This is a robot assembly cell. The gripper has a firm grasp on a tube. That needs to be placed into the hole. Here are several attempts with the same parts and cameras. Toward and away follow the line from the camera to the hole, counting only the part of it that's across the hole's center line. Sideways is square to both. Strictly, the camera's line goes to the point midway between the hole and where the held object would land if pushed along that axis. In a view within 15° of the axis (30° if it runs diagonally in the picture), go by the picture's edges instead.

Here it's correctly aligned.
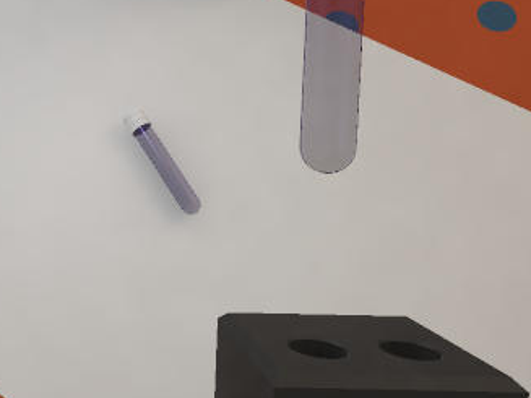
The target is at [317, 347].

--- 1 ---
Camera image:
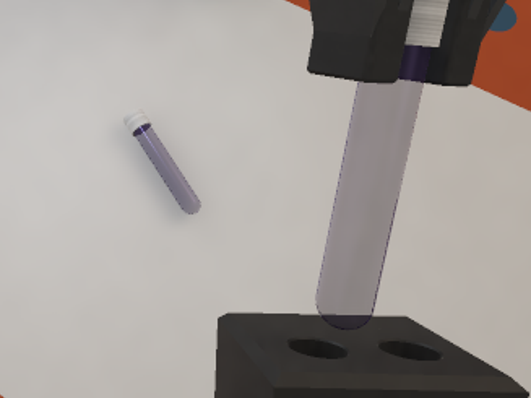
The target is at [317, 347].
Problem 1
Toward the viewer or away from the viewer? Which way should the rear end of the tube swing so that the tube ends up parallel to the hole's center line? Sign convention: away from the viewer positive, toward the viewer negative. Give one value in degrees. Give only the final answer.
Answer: +6
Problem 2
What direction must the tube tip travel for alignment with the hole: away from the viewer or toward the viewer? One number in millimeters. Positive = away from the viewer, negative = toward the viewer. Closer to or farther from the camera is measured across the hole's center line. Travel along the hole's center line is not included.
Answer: +2.4
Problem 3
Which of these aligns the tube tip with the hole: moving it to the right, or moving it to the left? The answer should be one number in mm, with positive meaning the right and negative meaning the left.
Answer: -3.2
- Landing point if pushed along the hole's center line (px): [337, 355]

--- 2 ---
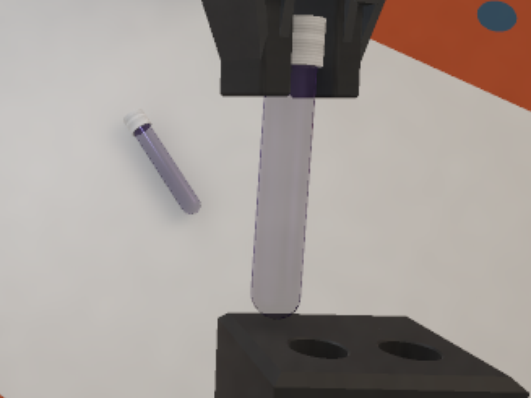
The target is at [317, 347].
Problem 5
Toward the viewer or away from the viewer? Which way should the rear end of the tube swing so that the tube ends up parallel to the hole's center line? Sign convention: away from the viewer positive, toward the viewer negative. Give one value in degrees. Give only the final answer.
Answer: -2
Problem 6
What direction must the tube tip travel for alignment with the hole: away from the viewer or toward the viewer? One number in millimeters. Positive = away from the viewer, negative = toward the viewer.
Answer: -7.3
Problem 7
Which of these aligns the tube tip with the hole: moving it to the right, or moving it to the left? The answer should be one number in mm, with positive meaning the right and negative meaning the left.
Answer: +7.5
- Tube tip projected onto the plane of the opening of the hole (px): [273, 327]

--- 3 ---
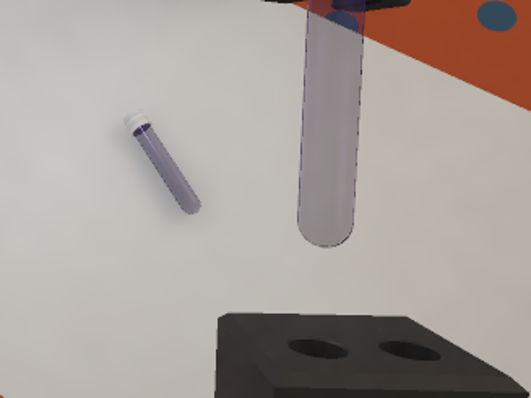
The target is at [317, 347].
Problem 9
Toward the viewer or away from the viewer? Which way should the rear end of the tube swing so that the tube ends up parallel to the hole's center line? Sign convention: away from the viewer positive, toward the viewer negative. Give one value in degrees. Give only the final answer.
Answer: 0
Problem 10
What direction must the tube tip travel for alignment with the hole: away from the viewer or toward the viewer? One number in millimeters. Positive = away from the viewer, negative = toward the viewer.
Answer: -0.2
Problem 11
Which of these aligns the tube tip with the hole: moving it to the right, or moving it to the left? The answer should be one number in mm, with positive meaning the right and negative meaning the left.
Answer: -0.2
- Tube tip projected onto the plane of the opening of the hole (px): [318, 347]

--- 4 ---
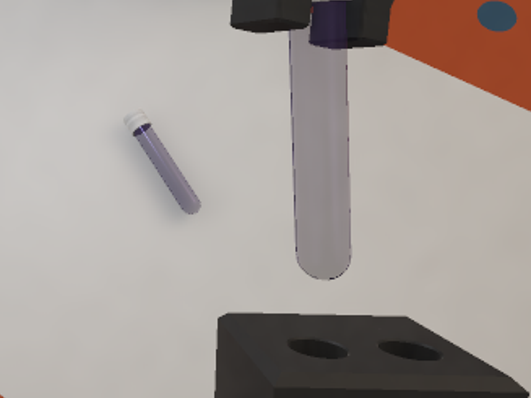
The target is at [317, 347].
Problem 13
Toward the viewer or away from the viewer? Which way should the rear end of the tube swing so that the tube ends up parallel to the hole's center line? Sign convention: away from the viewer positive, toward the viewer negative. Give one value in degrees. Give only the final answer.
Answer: +4
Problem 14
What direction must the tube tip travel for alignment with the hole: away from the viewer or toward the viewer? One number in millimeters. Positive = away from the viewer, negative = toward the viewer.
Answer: -1.5
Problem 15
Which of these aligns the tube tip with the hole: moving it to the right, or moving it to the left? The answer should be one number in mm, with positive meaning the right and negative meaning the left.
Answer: -0.4
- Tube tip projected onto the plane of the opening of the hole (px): [320, 344]

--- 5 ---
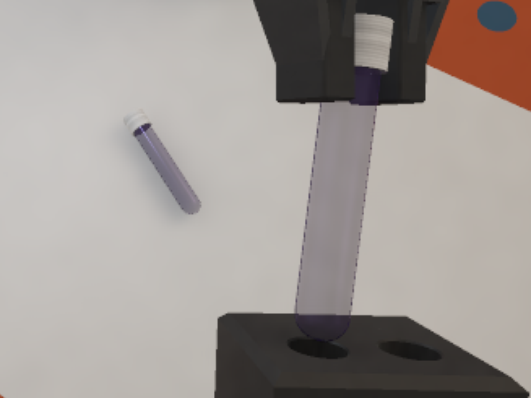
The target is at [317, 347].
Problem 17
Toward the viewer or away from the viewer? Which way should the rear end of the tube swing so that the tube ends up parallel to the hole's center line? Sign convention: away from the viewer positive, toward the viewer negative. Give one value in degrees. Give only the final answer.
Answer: -5
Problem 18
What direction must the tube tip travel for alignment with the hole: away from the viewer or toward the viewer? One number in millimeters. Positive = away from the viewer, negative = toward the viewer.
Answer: -0.2
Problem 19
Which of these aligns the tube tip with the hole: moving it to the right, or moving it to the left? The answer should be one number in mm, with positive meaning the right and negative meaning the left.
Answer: -0.1
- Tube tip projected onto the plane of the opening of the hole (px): [318, 347]

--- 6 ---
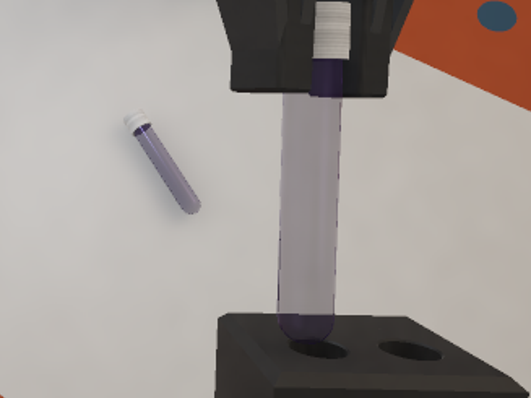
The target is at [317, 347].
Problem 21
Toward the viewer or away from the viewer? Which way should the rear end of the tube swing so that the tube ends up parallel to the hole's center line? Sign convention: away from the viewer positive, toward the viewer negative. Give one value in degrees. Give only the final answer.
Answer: +1
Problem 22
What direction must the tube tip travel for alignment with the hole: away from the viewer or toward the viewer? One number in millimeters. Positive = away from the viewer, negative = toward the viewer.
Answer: +4.5
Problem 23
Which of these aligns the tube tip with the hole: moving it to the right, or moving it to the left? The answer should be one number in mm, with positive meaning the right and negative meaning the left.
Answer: +2.1
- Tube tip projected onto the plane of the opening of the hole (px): [303, 354]

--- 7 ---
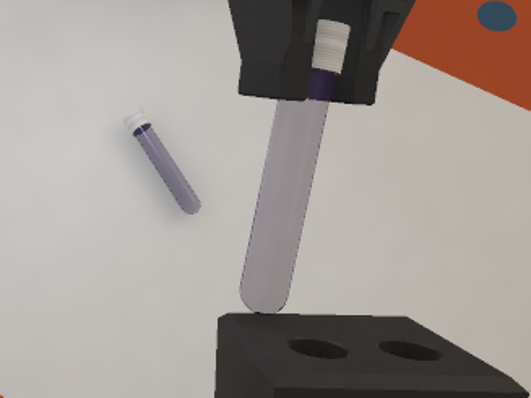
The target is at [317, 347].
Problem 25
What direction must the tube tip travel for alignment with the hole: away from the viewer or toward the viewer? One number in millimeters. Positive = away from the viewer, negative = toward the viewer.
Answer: -8.9
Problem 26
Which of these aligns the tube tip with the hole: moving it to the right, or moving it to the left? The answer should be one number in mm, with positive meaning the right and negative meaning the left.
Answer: +10.0
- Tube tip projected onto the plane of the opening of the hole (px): [258, 323]
